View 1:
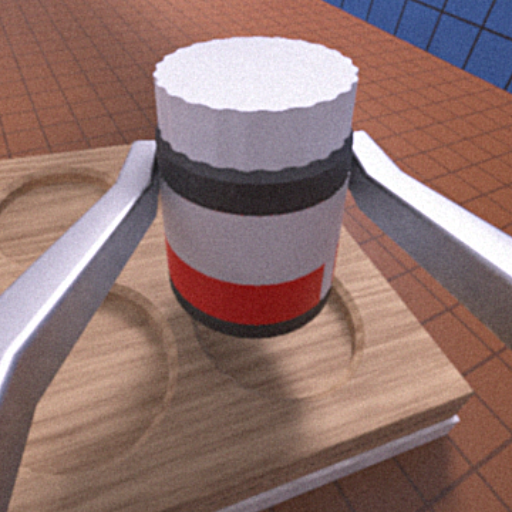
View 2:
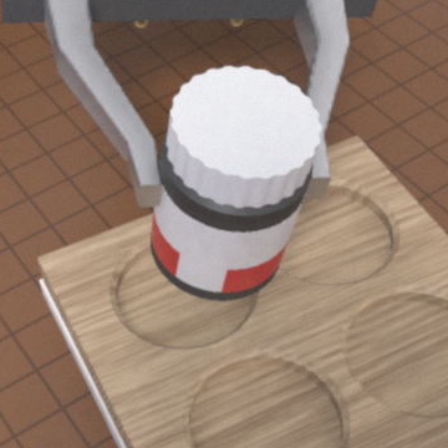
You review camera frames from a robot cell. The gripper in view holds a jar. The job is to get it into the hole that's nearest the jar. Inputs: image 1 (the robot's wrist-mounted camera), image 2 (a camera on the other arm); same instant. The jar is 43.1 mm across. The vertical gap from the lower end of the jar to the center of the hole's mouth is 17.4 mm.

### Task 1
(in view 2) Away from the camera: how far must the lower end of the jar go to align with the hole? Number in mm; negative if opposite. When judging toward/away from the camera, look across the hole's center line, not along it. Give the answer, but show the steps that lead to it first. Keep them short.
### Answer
View 2: lower end at [215, 248], hole at [183, 286]
View 1: lower end at [248, 273], hole at [276, 311]
Let g be the gap along the axis, d the offset away from view 2's camera, and s the offset to the right in view 2
s ≈ 10.6 mm
In view 2 it looks 12.1 mm out along the axis: 0.61 g + 0.79 d - 0.02 s = 12.1
In view 1 it looks 6.5 mm out along the axis: 0.6 g - 0.78 d - 0.2 s = 6.5
Solving: g = 17.3 mm, d = 2.2 mm
=> -2.2
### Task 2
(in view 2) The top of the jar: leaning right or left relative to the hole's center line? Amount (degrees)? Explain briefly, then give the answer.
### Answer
Lower end at [215, 248]
50 mm back along its center line: [240, 143]
If it were straight, that would be at [216, 133]
The difference has a component of 24.0 px right
At about 3.6 px/mm, that's 24.0 / 3.6 = 6.7 mm
Its top leans asin(6.7 / 50) = 8° that way, so its lower end points left
=> 8° right
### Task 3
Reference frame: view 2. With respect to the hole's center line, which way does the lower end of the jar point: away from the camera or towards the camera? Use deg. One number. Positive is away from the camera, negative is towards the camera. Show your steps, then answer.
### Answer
If it were straight, the jar would be seen about 40° from end-on
It's seen about 37° from end-on
Its top leans 40 - 37 = 3° towards the camera, so its lower end points away from the camera
=> 3
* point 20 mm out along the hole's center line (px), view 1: [289, 267]
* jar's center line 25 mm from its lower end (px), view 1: [250, 199]
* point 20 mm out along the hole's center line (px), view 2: [182, 249]
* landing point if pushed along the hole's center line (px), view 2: [214, 280]
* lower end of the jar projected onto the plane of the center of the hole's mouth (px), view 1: [240, 311]
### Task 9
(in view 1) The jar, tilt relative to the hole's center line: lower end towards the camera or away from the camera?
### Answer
towards
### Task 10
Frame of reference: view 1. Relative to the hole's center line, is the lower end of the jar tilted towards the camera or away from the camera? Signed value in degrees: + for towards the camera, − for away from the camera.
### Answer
3
